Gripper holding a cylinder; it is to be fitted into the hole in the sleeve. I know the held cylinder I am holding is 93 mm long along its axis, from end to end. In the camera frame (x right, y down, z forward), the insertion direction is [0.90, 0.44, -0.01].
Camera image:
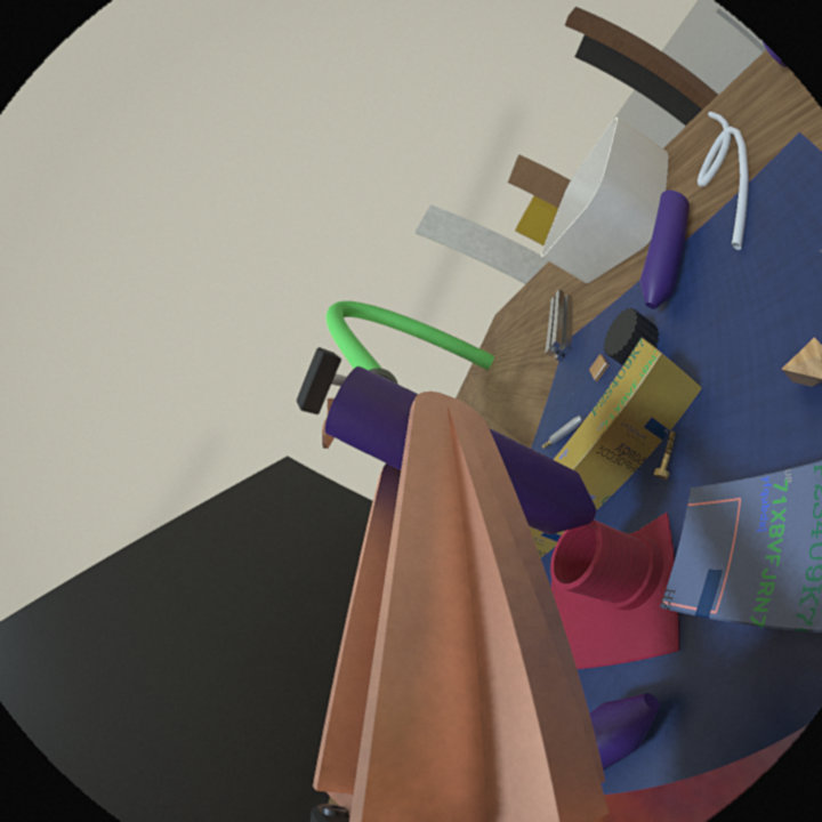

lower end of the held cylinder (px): (589, 514)
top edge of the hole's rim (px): (587, 523)
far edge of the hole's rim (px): (558, 545)
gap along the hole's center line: 2.3 mm
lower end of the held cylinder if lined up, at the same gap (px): (569, 551)
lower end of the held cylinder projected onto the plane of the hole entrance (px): (593, 516)

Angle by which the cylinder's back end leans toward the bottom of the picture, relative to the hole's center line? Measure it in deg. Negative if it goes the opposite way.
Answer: 0.2
